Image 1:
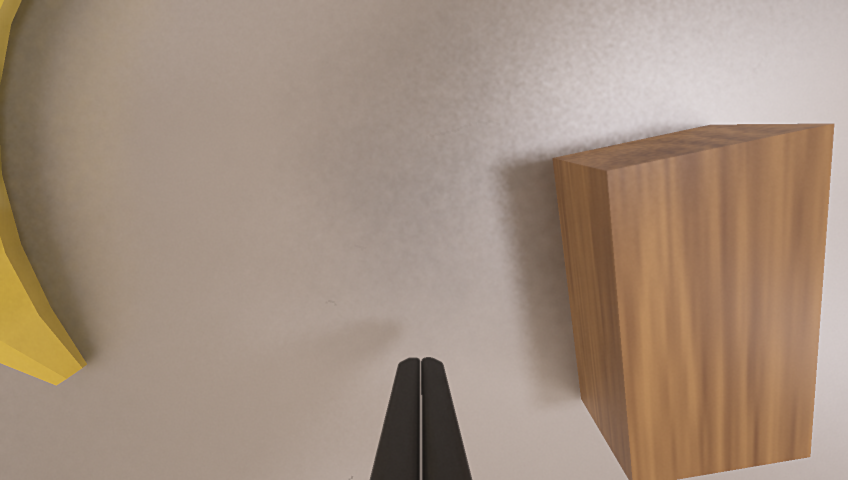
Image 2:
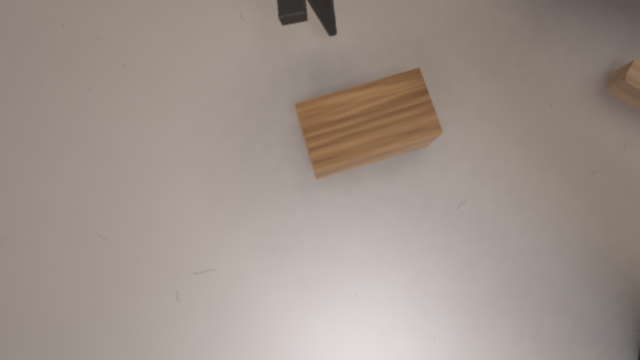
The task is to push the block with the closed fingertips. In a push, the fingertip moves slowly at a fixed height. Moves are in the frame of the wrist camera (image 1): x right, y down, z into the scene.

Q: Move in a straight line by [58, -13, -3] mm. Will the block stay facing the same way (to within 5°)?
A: Yes.

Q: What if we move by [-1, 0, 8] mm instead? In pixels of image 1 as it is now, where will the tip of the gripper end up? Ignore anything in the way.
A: [417, 355]
